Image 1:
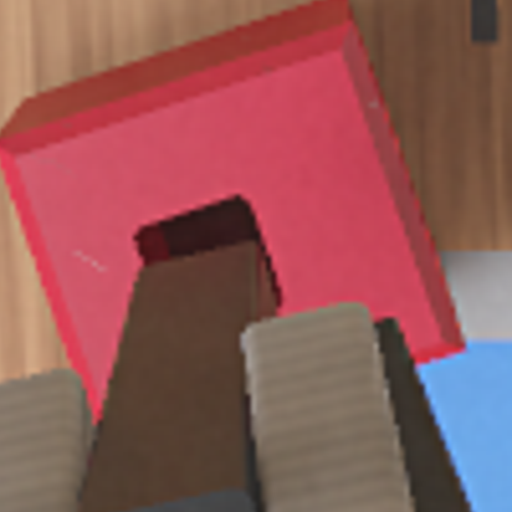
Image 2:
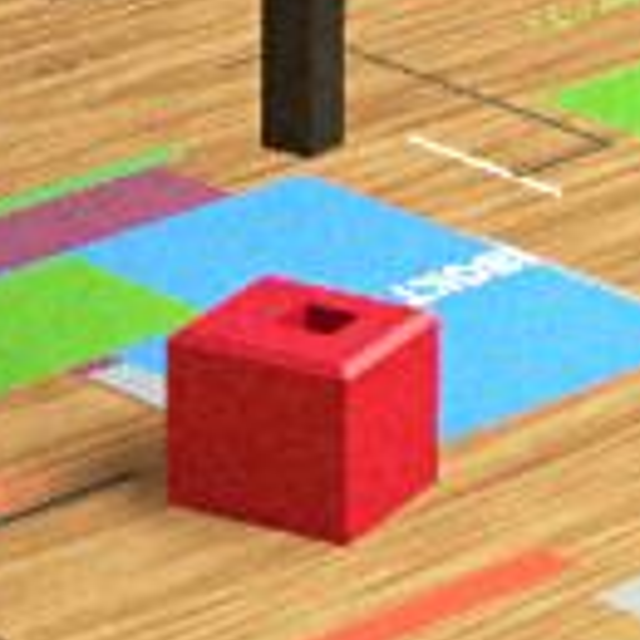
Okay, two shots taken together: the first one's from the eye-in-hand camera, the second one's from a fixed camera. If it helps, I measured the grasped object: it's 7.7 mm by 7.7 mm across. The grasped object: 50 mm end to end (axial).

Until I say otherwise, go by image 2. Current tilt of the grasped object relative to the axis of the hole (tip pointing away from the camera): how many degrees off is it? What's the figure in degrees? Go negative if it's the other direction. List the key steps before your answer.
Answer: Tip at [302, 144]
10 mm back along its center line: [303, 67]
If it were straight, that would be at [302, 67]
The difference has a component of 0.2 px away from the camera
At about 2.8 px/mm, that's 0.2 / 2.8 = 0.1 mm
Its back end leans asin(0.1 / 10) = 1° that way, so its tip points toward the camera
Answer: -1
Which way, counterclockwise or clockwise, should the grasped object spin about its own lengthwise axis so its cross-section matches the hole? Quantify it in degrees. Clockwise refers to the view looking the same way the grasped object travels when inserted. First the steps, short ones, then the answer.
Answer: Across its tip, its midline runs from [277, 138] to [328, 151]
Matched to the hole, that would run from [275, 139] to [330, 150]
So it's rolled about 5° clockwise
Answer: counterclockwise, 5°
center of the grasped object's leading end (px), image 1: [212, 316]
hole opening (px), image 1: [208, 268]
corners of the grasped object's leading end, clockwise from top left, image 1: [133, 269], [259, 239], [291, 364], [165, 393]
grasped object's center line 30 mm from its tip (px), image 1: [195, 456]
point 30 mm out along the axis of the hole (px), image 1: [194, 371]
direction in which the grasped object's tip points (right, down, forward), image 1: [0.12, -0.06, 0.99]
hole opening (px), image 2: [318, 318]
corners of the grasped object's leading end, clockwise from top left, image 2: [259, 146], [295, 129], [346, 142], [310, 160]
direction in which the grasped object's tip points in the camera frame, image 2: [-0.03, 0.91, 0.42]
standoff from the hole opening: 23.1 mm
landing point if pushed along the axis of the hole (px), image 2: [303, 320]
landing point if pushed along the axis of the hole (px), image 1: [221, 244]
